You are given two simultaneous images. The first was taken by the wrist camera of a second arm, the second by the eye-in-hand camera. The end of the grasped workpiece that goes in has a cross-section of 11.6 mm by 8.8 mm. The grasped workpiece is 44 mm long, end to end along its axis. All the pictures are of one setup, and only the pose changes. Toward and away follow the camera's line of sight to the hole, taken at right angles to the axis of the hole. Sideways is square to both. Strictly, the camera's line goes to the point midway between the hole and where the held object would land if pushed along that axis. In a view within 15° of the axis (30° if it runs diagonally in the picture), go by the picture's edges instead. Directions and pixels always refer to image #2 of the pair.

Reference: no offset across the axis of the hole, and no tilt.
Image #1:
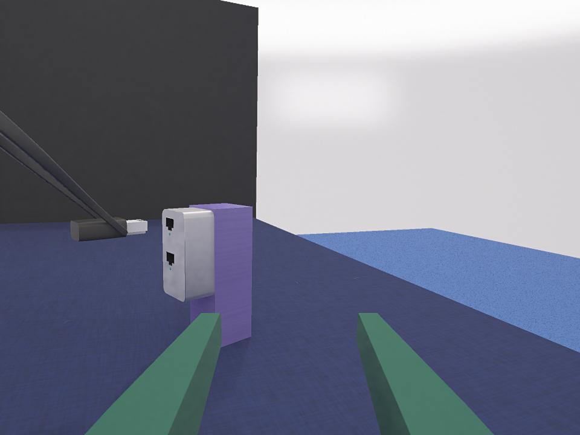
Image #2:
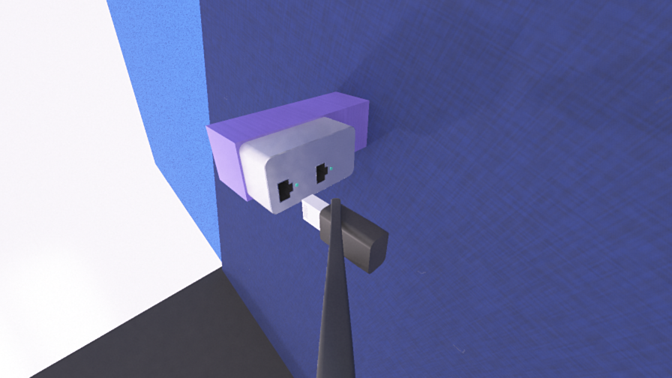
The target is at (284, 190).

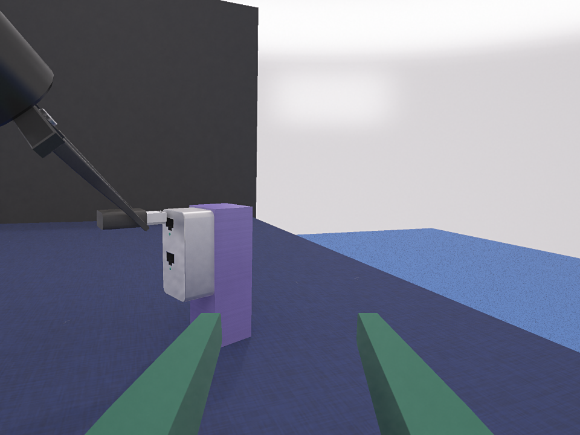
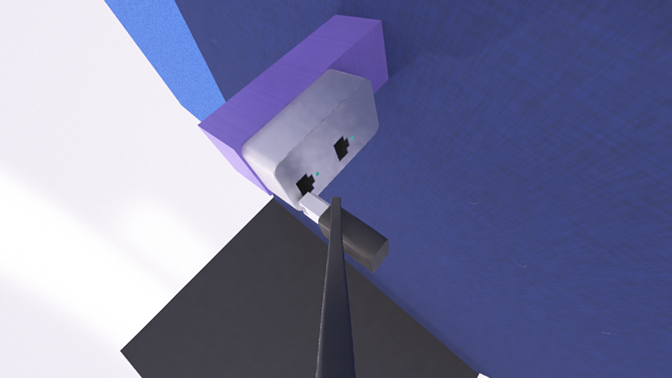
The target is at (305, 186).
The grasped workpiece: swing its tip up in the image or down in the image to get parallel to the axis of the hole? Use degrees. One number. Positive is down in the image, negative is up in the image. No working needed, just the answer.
1.5
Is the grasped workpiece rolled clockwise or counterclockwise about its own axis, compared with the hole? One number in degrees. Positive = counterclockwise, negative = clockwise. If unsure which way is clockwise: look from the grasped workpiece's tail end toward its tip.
-1.8
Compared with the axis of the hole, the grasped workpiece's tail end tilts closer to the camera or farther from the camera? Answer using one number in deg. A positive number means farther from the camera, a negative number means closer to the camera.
5.7

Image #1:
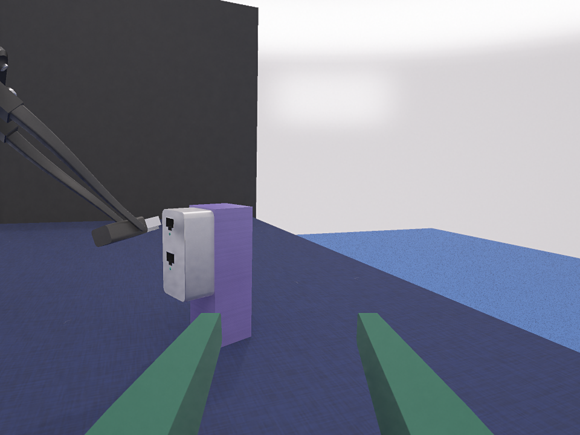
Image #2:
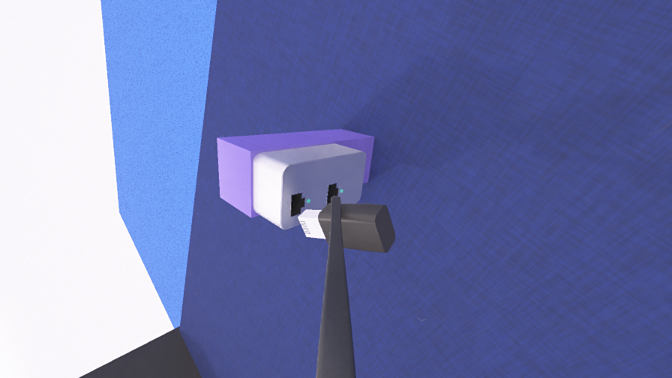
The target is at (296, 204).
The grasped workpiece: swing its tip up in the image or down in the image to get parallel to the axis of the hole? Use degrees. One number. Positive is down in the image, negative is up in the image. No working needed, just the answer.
-18.1
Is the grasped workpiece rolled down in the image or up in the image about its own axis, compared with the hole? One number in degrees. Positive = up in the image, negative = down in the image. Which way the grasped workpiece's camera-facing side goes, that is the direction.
-17.8

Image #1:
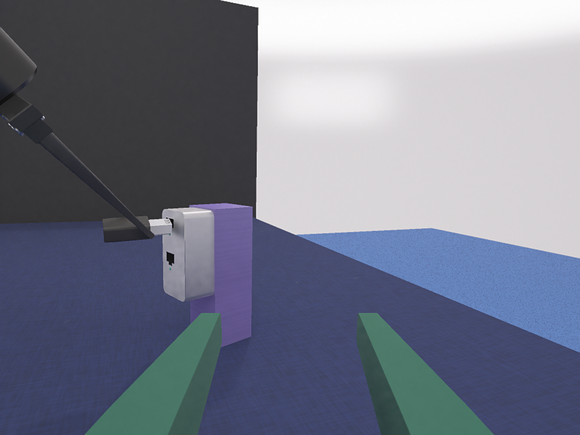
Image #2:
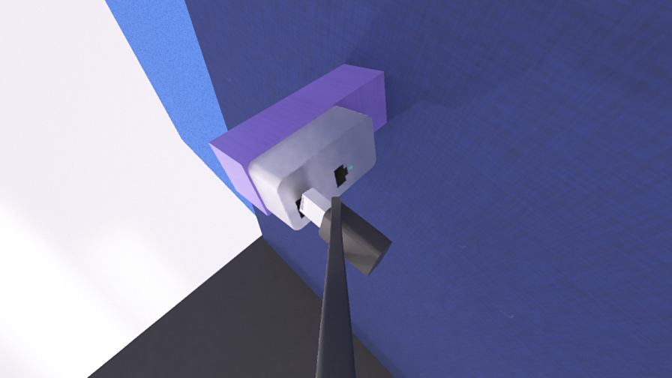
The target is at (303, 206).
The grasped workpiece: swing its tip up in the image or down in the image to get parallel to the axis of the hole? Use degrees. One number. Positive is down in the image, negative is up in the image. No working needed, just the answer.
5.5
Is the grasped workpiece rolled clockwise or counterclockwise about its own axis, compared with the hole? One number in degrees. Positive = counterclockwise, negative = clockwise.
-14.4
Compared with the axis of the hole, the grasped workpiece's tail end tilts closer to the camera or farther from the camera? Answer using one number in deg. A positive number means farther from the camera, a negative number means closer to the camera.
16.0

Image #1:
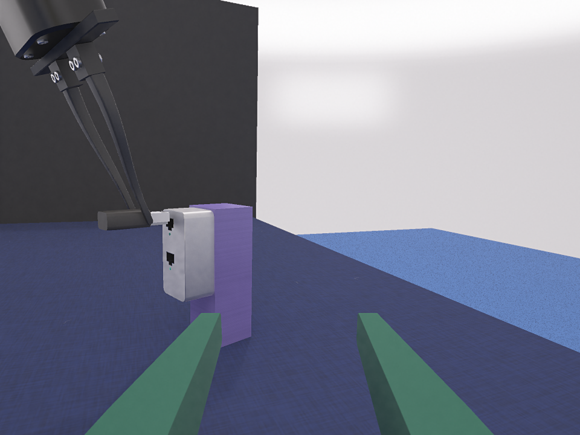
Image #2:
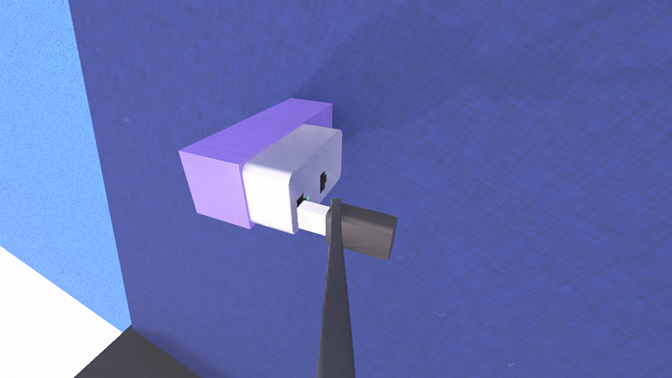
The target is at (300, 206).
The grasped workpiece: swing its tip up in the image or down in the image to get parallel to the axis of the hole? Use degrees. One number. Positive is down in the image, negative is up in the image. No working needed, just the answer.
0.0
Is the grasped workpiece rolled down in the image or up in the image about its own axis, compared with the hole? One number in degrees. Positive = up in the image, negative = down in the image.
-1.7
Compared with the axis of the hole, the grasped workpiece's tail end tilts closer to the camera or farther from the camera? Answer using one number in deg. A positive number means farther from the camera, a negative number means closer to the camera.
0.0

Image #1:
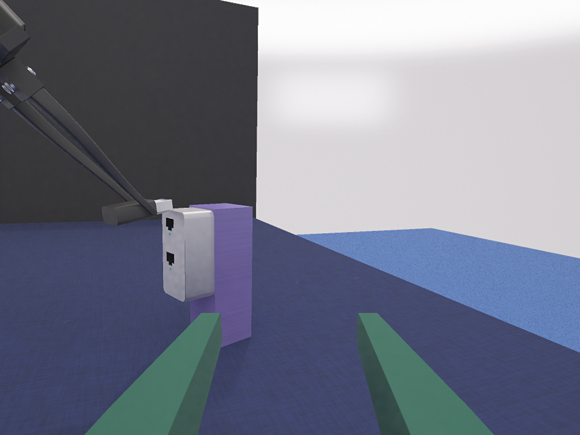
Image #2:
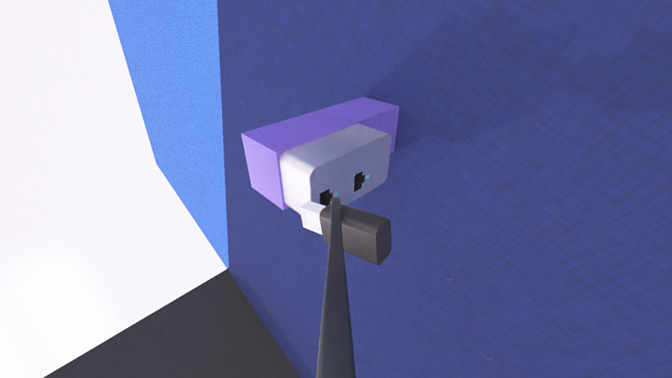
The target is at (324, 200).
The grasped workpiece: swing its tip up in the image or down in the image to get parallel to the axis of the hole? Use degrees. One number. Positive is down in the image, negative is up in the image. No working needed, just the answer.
-11.1
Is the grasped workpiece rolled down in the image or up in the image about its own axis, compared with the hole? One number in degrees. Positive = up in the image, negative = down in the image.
0.0
